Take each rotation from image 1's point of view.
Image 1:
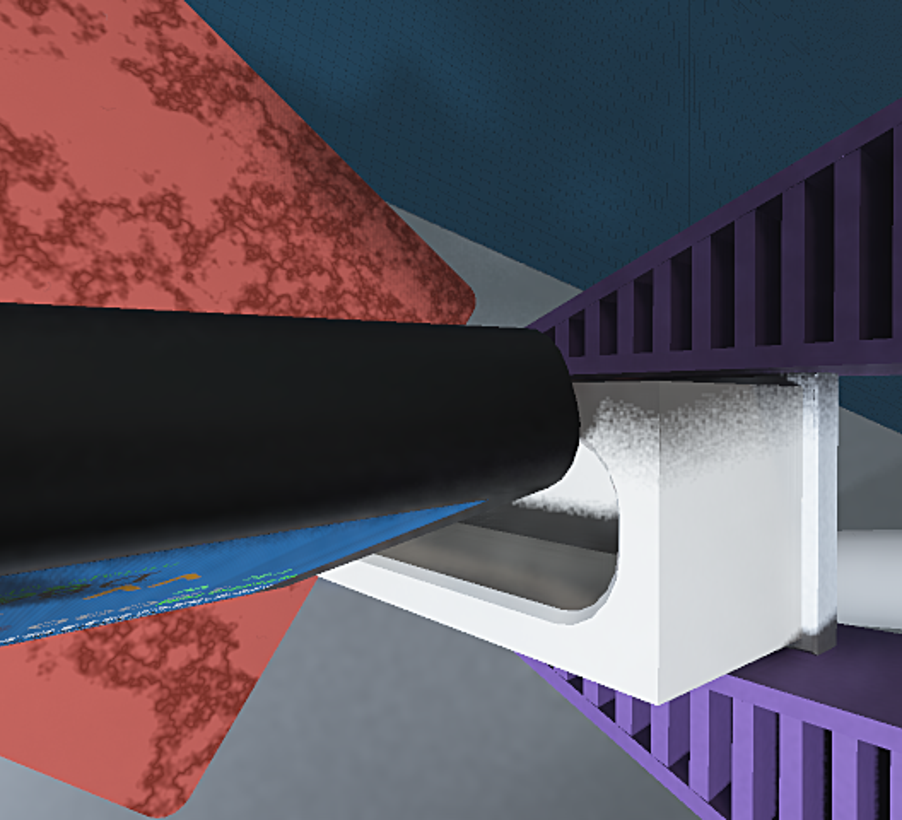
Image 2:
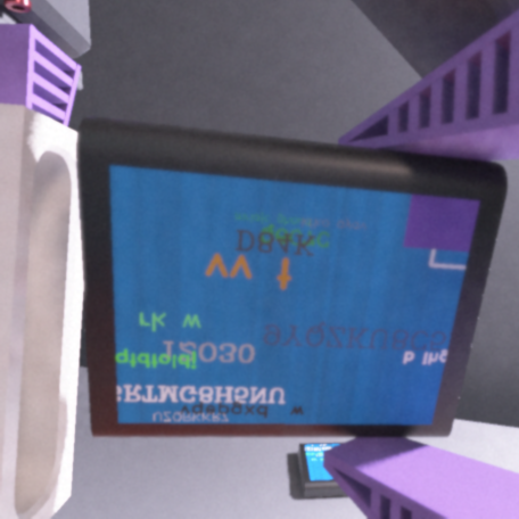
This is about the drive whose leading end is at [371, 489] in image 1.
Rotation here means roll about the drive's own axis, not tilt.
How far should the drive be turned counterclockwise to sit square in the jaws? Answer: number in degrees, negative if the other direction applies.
-19
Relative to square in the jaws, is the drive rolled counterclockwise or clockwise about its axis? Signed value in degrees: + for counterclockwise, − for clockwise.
19
